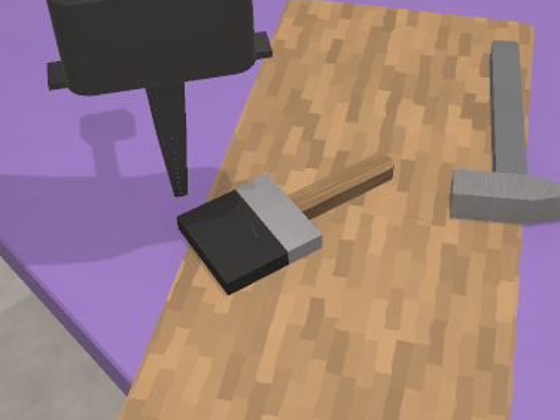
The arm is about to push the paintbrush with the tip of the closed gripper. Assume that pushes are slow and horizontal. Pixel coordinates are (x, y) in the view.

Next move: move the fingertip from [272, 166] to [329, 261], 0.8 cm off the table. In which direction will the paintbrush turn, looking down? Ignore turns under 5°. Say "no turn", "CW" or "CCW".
CW
